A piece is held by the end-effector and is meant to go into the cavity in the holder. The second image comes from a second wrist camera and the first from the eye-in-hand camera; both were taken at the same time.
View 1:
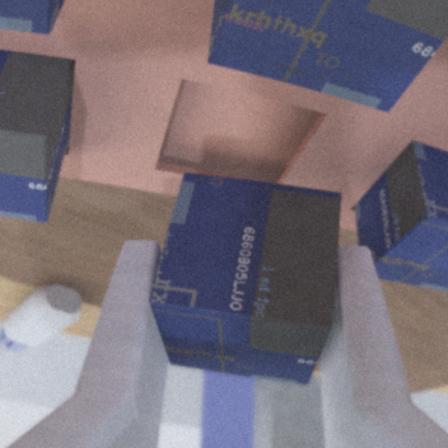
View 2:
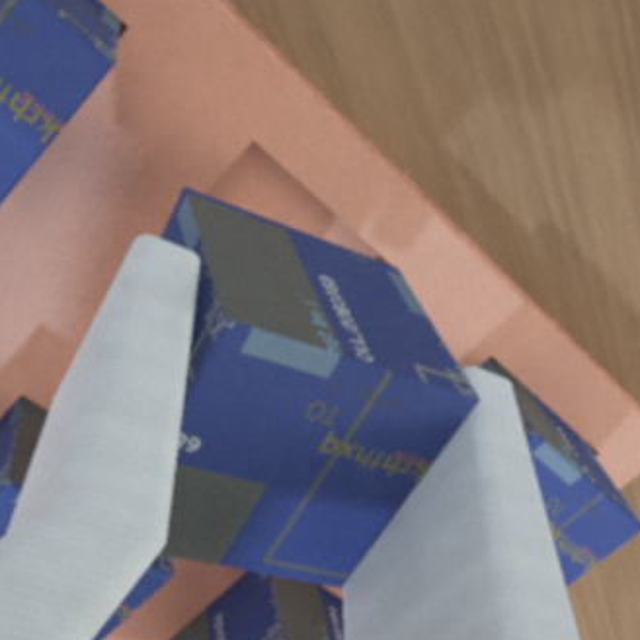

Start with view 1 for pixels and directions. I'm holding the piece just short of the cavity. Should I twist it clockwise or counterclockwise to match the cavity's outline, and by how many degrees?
Clockwise, 17.0 degrees.

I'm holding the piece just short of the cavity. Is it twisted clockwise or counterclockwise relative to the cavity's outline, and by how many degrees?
Counterclockwise, 17.0 degrees.

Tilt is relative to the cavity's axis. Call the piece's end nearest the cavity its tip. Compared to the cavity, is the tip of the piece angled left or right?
Right.

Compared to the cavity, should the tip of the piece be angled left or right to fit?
Left.

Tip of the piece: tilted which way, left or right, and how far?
7.5° to the right

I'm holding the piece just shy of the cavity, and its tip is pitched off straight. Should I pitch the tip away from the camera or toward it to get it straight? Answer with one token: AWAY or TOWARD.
TOWARD

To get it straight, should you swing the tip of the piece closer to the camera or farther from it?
closer

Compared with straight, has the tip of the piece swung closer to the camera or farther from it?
farther

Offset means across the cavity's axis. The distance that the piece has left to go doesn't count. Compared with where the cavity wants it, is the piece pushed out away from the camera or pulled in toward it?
Pushed out

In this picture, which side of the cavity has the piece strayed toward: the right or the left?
It has strayed toward the right.
